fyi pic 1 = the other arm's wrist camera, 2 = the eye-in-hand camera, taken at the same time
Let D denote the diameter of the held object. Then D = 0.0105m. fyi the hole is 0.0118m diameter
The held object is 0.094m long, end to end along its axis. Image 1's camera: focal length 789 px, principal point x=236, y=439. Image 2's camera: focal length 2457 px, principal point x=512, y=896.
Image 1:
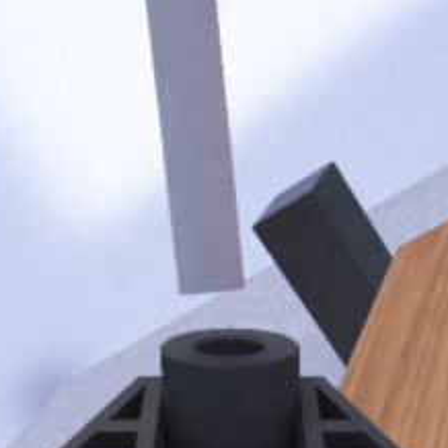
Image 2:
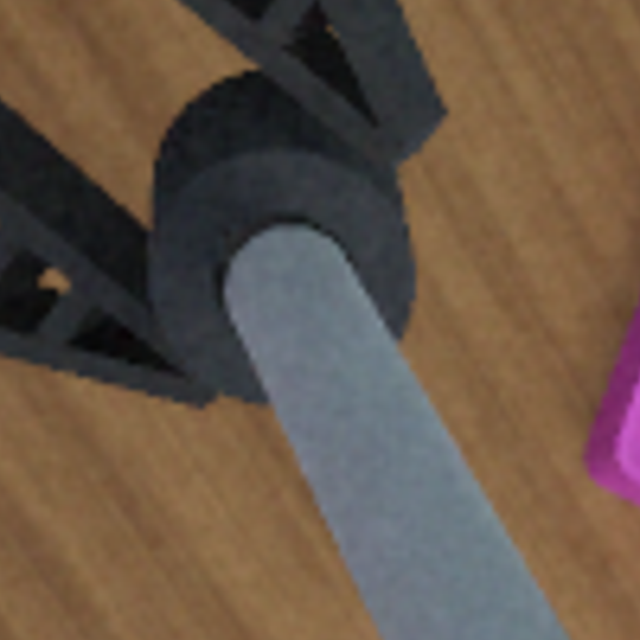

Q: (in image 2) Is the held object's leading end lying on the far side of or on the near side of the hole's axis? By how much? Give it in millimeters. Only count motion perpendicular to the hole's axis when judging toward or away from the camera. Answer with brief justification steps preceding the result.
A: Image 2: tip at x=288, y=288, hole at x=282, y=284
Image 1: tip at x=212, y=291, hole at x=230, y=344
Let g be the gap along the axis, d the offset away from image 2's camera, and s the offset to the right in image 2
s ≈ 0.5 mm
In image 2 it looks 0.4 mm out along the axis: 0.36 g + 0.93 d = 0.4
In image 1 it looks 8.4 mm out along the axis: 0.96 g + 0.16 d + 0.21 s = 8.4
Solving: g = 9.2 mm, d = -3.1 mm
=> near side, 3.1 mm
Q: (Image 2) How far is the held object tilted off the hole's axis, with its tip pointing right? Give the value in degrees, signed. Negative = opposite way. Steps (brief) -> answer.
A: Tip at x=288, y=288
50 mm back along its center line: x=437, y=572
If it were straight, that would be at x=306, y=572
The difference has a component of 131.7 px right
At about 15.23 px/mm, that's 131.7 / 15.23 = 8.6 mm
Its rear end leans asin(8.6 / 50) = 10° that way, so its tip points left
=> -10
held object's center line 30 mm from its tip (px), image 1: x=190, y=88
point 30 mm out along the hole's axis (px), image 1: x=228, y=150
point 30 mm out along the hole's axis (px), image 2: x=290, y=430
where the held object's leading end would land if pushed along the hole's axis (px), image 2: x=286, y=248
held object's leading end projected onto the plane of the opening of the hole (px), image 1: x=213, y=347
